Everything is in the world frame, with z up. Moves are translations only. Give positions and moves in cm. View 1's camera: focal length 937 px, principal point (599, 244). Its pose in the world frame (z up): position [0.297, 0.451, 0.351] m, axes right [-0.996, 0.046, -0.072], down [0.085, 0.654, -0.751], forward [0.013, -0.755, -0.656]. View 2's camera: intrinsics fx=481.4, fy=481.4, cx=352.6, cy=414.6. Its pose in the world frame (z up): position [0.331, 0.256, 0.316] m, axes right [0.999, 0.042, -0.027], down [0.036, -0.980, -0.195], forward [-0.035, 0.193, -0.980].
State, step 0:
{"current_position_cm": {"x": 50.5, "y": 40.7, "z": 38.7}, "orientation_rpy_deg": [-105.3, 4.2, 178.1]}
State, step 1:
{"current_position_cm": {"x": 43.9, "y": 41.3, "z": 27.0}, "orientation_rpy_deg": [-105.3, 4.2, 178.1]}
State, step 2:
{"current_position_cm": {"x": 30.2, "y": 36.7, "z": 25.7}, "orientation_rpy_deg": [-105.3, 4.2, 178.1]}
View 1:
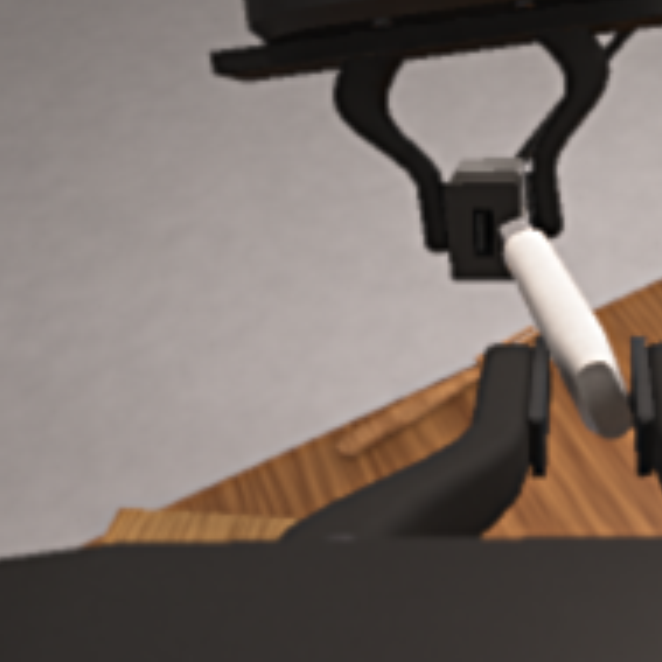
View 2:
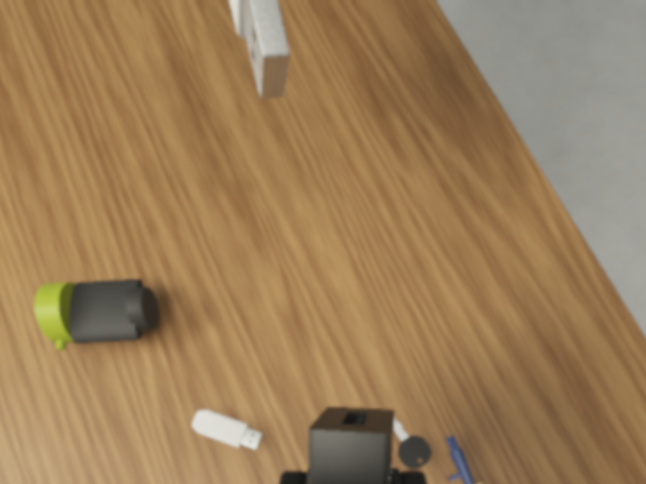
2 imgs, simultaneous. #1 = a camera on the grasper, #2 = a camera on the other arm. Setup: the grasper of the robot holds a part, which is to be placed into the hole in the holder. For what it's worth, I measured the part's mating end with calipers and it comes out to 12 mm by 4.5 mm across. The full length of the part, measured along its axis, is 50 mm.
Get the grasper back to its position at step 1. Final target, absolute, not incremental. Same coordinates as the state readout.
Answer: {"x": 43.9, "y": 41.3, "z": 27.0}
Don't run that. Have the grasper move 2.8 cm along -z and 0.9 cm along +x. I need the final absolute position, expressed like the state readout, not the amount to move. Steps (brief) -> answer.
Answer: Now at {"x": 30.2, "y": 36.7, "z": 25.7}
Move by {"x": 0.9, "y": 0.0, "z": -2.8}
x: 30.2 + 0.9 = 31.1
y: 36.7 + 0.0 = 36.7
z: 25.7 - 2.8 = 22.9
=> {"x": 31.1, "y": 36.7, "z": 22.9}
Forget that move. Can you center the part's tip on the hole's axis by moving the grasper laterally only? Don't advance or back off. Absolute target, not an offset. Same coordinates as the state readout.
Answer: {"x": 31.7, "y": 37.3, "z": 24.4}
